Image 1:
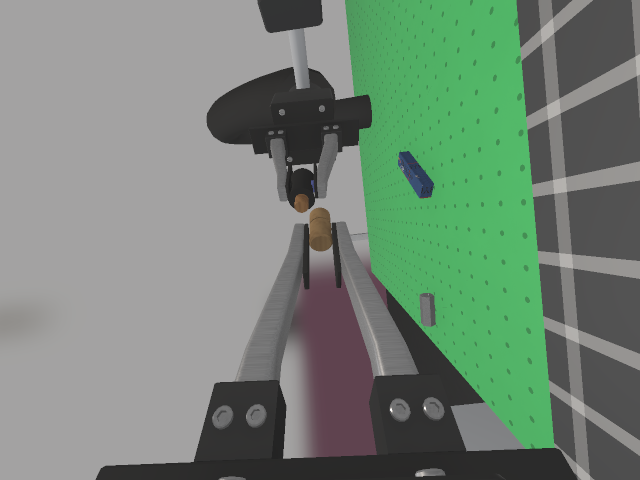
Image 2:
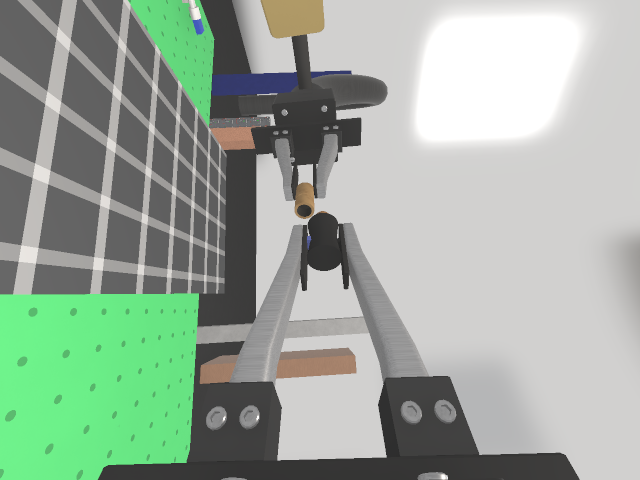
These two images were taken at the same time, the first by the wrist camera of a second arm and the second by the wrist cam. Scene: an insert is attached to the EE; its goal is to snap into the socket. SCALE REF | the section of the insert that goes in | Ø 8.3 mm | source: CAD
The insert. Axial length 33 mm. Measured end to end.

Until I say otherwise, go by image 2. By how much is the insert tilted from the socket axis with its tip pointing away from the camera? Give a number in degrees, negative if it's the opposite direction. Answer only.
2

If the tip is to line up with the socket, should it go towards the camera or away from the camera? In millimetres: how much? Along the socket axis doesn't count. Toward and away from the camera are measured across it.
Away, 2.0 mm
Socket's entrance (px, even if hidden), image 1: (319, 216)
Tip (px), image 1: (301, 207)
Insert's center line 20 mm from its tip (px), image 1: (302, 189)
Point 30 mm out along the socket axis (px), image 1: (318, 190)
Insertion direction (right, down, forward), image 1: [0.02, 0.64, -0.77]
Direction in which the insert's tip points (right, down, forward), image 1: [0.02, 0.66, -0.75]
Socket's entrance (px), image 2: (304, 210)
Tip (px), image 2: (322, 217)
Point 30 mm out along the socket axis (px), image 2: (302, 245)
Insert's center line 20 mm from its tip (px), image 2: (323, 239)
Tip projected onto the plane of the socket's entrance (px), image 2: (322, 208)
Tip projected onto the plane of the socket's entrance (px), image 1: (300, 215)

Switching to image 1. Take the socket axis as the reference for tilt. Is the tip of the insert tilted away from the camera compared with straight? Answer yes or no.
yes

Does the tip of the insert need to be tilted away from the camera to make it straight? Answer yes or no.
no
